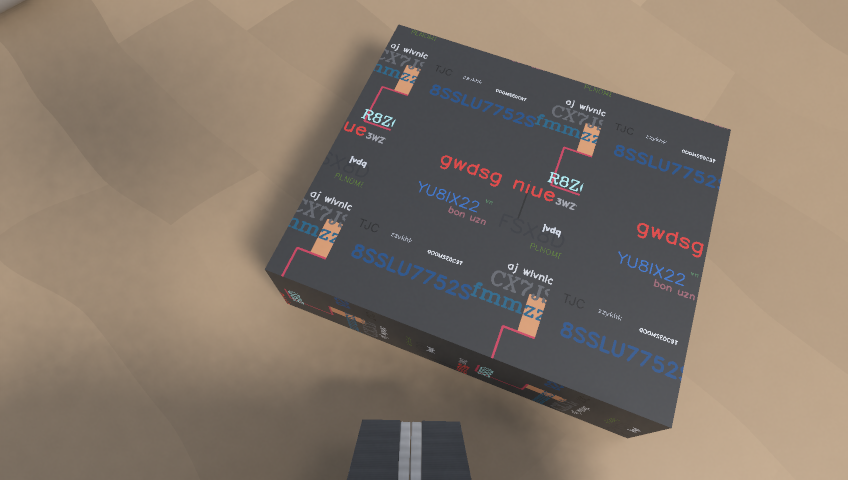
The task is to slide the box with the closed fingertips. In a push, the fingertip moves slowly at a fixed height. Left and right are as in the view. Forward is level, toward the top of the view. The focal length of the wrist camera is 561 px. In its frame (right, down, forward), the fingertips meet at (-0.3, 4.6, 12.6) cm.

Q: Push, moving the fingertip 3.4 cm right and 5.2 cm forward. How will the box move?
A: It slides, and turns counterclockwise by about 20° (seen from above).

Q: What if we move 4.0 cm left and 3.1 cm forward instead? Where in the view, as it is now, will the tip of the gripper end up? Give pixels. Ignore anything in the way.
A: (250, 307)

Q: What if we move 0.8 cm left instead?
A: (374, 442)

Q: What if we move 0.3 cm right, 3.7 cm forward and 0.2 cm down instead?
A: (423, 290)

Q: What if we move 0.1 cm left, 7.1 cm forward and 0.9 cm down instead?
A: (408, 187)
